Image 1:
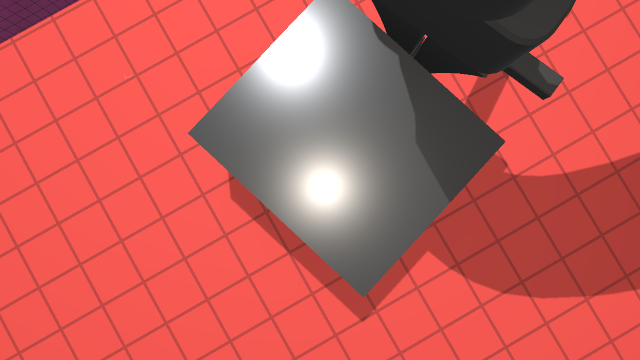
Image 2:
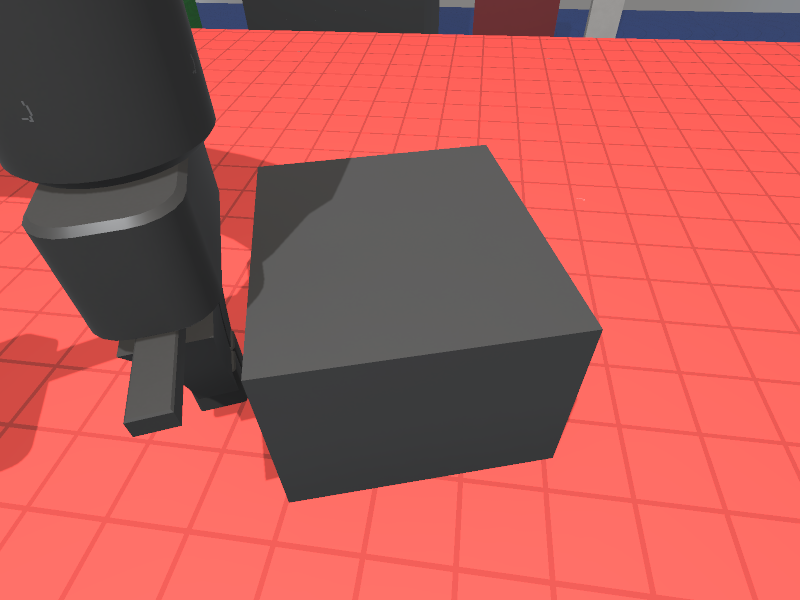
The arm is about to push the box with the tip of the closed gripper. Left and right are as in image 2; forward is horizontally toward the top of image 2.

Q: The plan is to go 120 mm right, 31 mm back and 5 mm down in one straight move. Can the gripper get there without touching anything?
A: No
